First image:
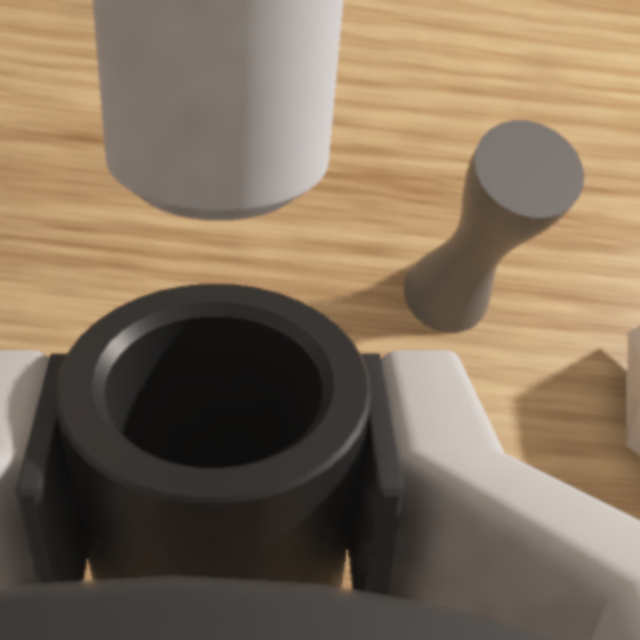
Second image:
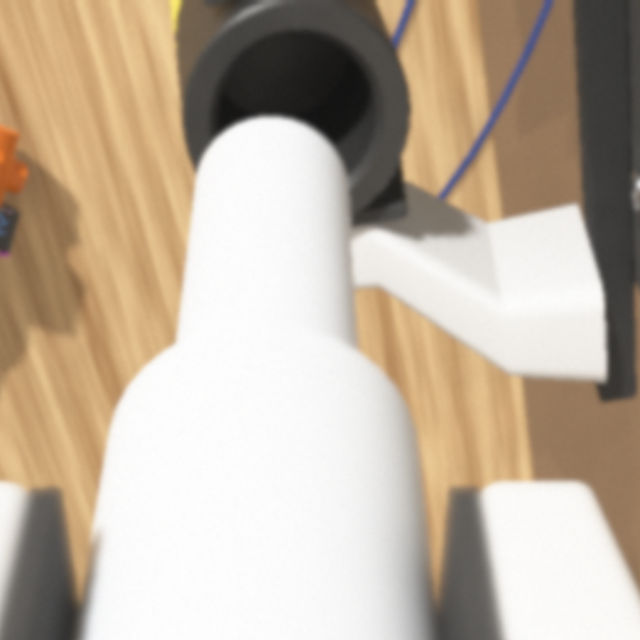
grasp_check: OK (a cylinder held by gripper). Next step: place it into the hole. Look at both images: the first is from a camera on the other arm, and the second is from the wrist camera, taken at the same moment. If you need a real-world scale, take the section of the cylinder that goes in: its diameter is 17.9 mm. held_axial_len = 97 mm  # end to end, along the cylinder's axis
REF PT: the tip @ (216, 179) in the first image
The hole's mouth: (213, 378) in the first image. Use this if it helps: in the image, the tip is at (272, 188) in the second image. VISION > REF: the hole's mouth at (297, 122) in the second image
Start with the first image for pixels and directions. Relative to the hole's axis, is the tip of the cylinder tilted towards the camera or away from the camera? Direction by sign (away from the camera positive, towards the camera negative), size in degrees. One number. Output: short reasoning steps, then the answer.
Tip at (216, 179)
10 mm back along its center line: (217, 52)
If it were straight, that would be at (214, 58)
The difference has a component of 5.9 px away from the camera
At about 6.3 px/mm, that's 5.9 / 6.3 = 0.9 mm
Its rear end leans asin(0.9 / 10) = 5° that way, so its tip points towards the camera
So: -5

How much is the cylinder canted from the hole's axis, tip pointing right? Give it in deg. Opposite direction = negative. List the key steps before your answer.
Tip at (216, 179)
10 mm back along its center line: (217, 52)
If it were straight, that would be at (214, 58)
The difference has a component of 3.1 px right
At about 13.48 px/mm, that's 3.1 / 13.48 = 0.2 mm
Its rear end leans asin(0.2 / 10) = 1° that way, so its tip points left
So: -1

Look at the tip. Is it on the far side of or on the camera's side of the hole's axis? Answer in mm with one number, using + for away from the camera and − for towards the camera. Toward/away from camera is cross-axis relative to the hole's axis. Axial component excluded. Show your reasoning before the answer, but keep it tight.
The first image: tip at (216, 179), hole at (213, 378)
The second image: tip at (272, 188), hole at (297, 122)
Let g be the gap along the axis, d the offset away from the first image's camera, and s the offset to the right in the first image
s ≈ 0.7 mm
In the first image it looks 16.3 mm out along the axis: 0.73 g + 0.69 d = 16.3
In the second image it looks -4.7 mm across the axis (right is positive): -1.0 d = -4.7
Solving: g = 17.9 mm, d = 4.7 mm
So: +4.7
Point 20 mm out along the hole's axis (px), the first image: (208, 189)
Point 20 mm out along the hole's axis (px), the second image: (314, 190)
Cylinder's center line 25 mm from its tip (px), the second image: (269, 292)
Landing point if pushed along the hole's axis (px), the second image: (260, 127)
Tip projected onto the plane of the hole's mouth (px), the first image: (220, 345)

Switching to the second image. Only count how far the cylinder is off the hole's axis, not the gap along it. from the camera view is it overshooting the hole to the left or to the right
to the left

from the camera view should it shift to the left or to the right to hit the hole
to the right
